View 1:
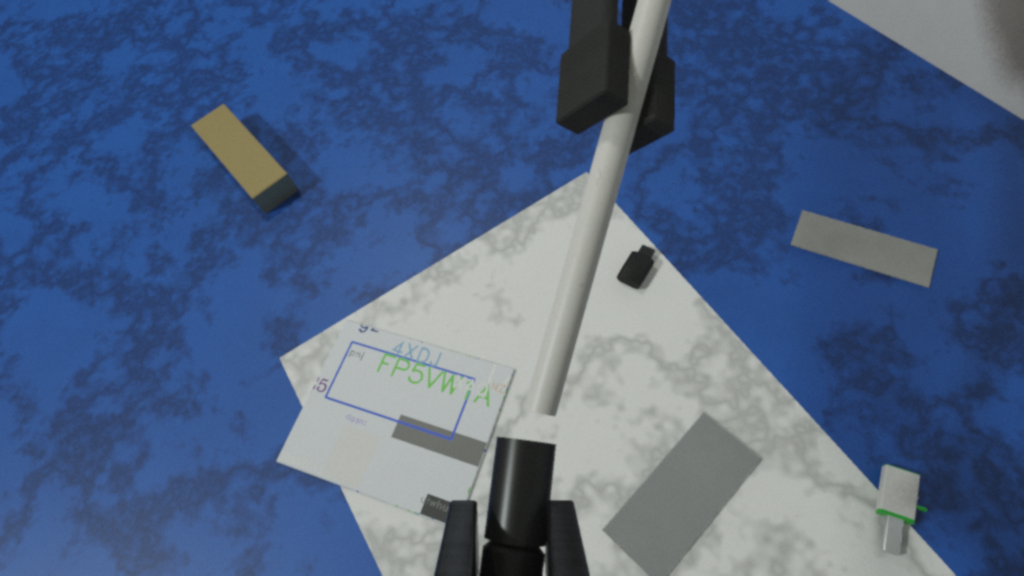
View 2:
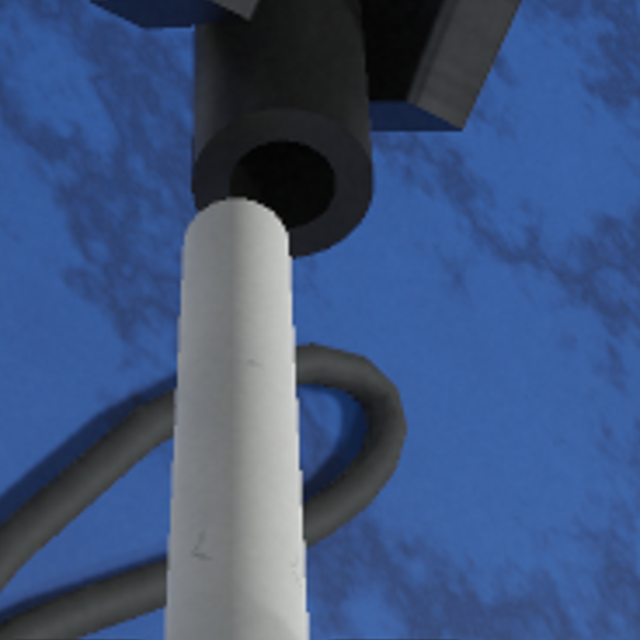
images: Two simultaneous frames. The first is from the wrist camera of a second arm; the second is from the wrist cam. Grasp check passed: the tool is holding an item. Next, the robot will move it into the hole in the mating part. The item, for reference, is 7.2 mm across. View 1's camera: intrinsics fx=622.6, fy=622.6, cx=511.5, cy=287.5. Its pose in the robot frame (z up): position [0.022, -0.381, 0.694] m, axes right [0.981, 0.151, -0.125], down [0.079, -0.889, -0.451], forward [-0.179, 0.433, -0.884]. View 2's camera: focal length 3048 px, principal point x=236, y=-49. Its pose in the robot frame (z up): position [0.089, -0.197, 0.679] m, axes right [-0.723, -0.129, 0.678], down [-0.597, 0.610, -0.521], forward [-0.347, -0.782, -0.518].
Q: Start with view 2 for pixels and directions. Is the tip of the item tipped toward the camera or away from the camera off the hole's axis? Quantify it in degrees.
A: Away, 15 degrees
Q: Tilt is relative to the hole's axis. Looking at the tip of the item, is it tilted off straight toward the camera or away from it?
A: Away
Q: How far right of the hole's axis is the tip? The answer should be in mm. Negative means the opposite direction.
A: -3.3
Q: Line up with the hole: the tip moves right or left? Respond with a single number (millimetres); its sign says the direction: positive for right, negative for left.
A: 3.3
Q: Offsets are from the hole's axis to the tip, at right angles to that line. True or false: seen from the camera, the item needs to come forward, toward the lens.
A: True
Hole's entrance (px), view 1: x=526, y=440
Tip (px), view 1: x=540, y=411
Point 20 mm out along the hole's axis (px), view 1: x=537, y=347
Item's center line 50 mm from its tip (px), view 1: x=601, y=190
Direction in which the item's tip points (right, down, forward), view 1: [-0.27, 0.96, -0.04]
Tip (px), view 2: x=236, y=248
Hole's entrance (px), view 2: x=282, y=185
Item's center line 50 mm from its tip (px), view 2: x=236, y=584
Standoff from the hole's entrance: 6.6 mm
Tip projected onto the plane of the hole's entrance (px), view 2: x=235, y=193
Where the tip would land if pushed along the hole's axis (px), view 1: x=536, y=442
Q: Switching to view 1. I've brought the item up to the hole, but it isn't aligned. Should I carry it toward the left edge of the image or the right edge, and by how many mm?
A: The left edge, 2.2 mm
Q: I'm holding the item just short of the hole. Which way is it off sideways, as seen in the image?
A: Right.
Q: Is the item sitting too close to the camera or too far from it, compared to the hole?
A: Too far
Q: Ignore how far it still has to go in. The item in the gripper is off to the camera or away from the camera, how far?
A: Away from the camera, 2.5 mm.
